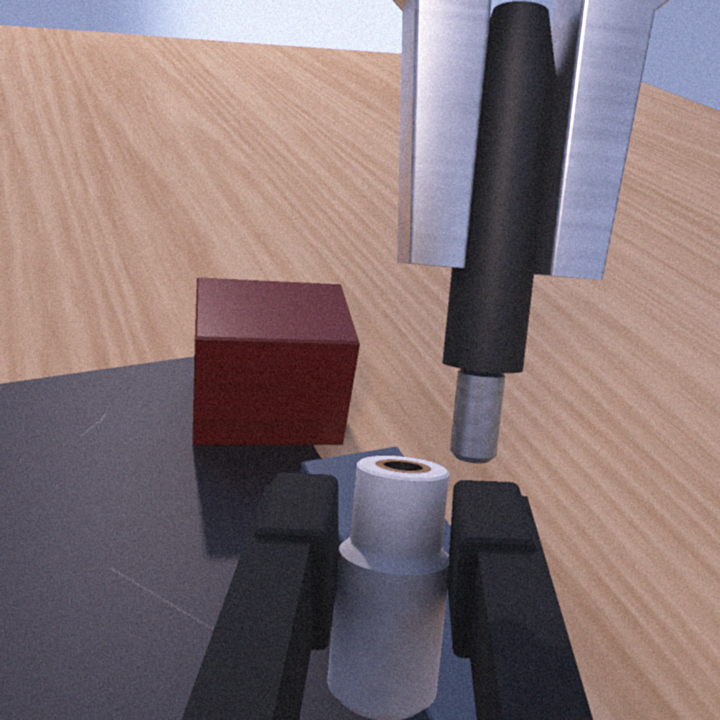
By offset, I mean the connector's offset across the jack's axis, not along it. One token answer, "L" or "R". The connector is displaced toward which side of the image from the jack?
R

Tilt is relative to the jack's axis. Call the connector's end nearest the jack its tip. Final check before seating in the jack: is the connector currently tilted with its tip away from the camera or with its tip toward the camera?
It is tilted with its tip 2° away from the camera.

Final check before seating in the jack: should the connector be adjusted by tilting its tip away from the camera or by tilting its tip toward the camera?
It should be adjusted by tilting its tip 2° toward the camera.

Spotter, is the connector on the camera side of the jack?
Yes

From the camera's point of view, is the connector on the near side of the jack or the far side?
The near side.

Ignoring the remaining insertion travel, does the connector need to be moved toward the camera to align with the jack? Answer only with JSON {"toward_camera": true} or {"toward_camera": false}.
{"toward_camera": false}
